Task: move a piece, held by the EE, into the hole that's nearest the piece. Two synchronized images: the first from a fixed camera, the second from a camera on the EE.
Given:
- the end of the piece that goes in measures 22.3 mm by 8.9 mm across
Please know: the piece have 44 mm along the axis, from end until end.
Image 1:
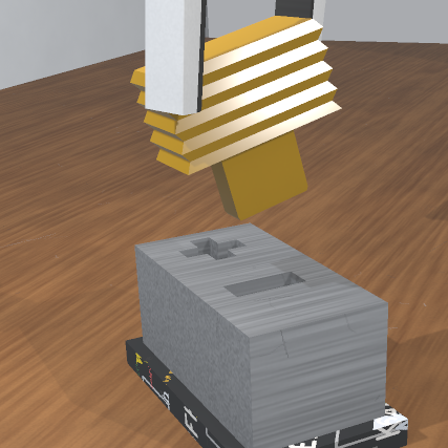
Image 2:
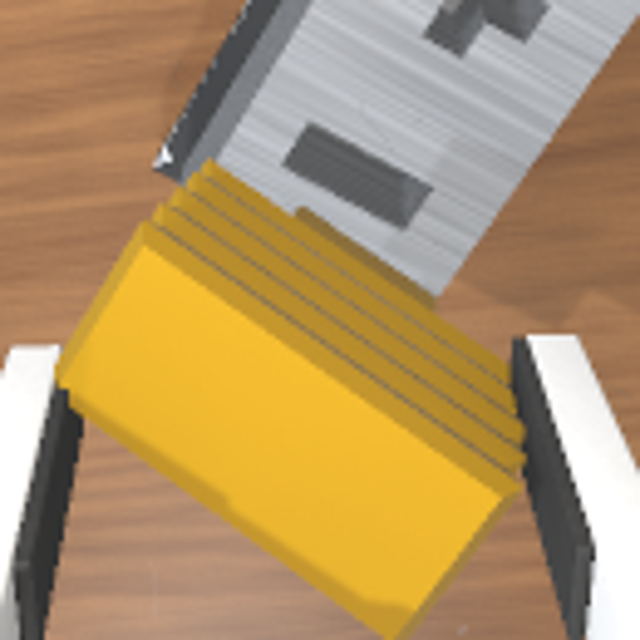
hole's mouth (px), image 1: [264, 283]
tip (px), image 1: [267, 202]
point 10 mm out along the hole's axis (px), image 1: [263, 251]
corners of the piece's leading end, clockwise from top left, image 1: [227, 213], [292, 184], [306, 190], [241, 220]
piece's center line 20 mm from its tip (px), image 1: [248, 134]
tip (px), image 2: [352, 273]
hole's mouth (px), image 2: [357, 176]
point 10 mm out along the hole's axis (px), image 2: [357, 208]
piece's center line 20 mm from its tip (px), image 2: [320, 337]
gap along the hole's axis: 25 mm
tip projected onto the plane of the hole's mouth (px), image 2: [353, 187]
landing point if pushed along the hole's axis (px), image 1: [269, 285]
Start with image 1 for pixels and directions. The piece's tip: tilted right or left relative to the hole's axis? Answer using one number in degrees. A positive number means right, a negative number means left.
+13.5
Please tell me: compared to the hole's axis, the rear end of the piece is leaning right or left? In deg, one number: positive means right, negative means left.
-13.5
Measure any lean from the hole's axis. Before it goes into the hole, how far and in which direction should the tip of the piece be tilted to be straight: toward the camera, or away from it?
4.7° toward the camera
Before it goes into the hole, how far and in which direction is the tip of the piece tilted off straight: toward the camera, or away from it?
4.7° away from the camera
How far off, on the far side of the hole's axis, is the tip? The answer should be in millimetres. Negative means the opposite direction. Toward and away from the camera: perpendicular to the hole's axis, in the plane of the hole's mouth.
-1
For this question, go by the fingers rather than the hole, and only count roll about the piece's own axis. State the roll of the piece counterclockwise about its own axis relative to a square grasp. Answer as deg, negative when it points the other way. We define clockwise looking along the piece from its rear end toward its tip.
-32.0
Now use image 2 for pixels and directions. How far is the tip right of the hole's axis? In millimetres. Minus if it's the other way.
-1
